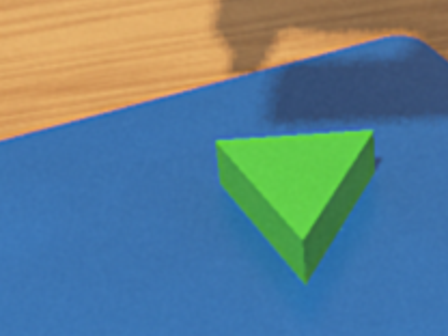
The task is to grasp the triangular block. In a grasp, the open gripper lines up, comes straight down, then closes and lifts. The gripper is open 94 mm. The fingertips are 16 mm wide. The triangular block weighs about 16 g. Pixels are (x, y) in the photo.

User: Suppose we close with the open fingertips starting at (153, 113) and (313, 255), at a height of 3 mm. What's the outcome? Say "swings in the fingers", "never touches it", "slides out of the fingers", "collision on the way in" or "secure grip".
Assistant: collision on the way in
